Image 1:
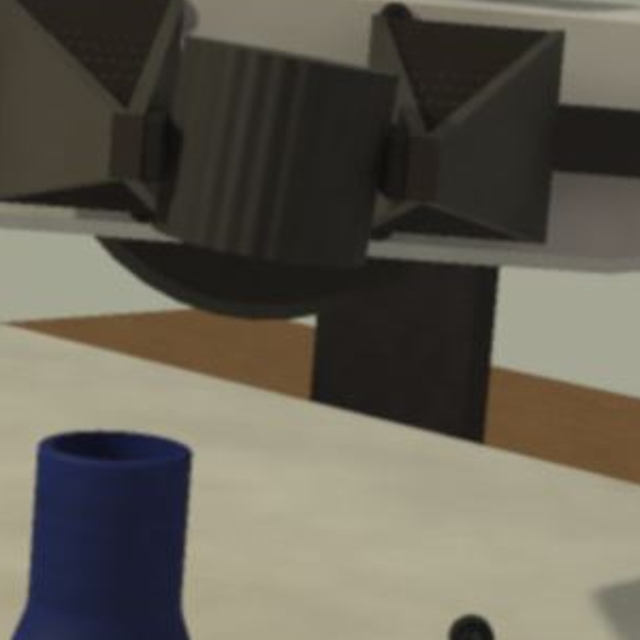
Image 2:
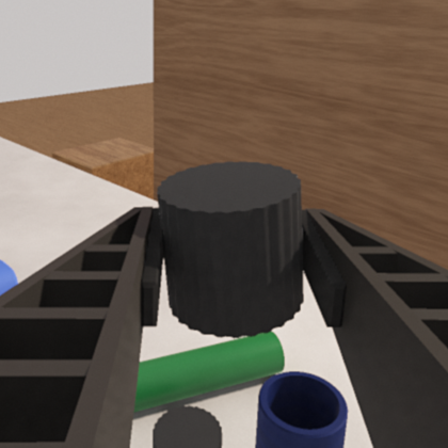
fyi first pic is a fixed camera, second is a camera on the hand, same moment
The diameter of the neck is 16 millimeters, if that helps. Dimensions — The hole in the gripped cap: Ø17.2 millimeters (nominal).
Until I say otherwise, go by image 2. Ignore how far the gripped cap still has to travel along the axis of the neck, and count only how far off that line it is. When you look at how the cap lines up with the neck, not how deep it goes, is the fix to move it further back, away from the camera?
Yes
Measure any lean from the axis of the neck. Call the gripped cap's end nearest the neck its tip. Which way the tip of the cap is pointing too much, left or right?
It points too much to the right.
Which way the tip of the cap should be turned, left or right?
It should be turned to the left.
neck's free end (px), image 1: (115, 446)
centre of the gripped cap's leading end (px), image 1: (258, 244)
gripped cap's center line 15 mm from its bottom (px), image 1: (284, 102)
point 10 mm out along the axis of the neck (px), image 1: (122, 351)
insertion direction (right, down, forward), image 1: [-0.08, 0.99, 0.11]
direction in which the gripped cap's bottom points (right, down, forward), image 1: [-0.18, 0.98, 0.11]
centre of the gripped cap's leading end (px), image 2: (235, 295)
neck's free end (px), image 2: (302, 400)
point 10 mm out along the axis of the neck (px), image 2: (307, 353)
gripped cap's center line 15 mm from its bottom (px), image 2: (230, 212)
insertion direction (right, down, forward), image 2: [-0.03, 0.96, 0.27]
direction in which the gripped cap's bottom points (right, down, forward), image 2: [0.07, 0.96, 0.27]
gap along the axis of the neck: 22 mm
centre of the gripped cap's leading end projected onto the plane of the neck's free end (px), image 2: (230, 404)
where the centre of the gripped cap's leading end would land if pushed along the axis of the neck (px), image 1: (242, 453)
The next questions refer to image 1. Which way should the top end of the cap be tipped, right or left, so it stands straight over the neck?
It should be tipped left.
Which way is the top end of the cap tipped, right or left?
It's tipped right.
